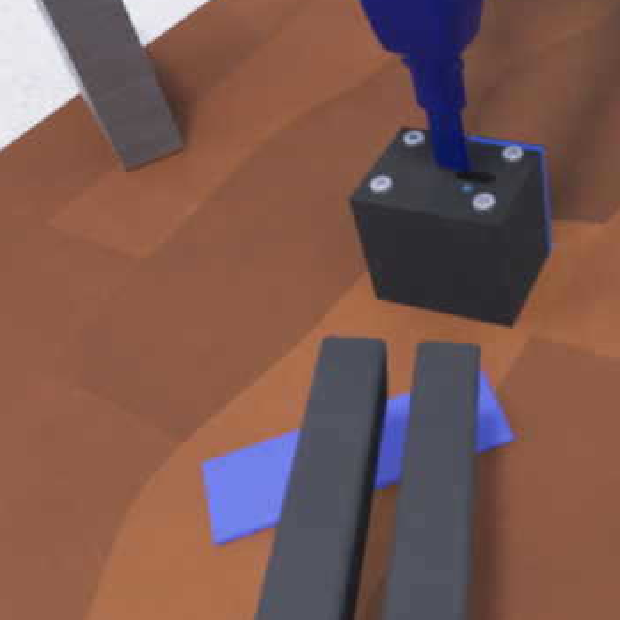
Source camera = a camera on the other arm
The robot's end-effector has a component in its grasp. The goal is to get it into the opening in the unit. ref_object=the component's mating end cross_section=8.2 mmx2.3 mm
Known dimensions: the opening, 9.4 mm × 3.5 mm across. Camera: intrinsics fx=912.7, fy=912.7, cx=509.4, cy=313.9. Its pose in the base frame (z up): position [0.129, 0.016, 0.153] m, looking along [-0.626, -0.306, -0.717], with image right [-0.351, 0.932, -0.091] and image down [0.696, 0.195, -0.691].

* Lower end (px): (452, 165)
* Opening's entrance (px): (475, 176)
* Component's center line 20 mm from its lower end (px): (439, 90)
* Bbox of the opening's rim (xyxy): [454, 169, 495, 183]
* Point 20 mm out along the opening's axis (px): (463, 98)
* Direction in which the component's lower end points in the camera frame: [0.09, 0.64, 0.76]
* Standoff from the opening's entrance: 1.9 mm
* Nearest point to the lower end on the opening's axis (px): (474, 169)
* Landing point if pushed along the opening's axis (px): (453, 172)
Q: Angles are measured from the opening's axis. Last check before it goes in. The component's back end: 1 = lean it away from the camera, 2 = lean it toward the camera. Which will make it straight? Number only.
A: 1
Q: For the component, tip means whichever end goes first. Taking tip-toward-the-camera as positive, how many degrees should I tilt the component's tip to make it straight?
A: 3.7 degrees
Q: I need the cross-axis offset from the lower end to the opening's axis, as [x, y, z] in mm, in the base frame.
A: [0.2, 5.2, 0.0]
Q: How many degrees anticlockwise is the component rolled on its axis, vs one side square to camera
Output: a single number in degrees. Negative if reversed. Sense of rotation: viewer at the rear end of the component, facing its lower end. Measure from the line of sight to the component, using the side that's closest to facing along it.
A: -34.5
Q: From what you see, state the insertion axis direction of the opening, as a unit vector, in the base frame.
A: [0.00, 0.00, -1.00]
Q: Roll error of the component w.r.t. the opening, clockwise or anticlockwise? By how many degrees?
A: 5.4° clockwise
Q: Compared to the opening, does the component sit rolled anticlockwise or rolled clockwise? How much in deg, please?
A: 5.4° clockwise
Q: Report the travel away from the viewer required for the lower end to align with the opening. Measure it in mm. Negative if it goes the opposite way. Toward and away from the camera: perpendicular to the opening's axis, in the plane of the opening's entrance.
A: -2.7
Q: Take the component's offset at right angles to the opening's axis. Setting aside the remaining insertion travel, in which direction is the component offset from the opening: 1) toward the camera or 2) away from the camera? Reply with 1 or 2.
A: 2
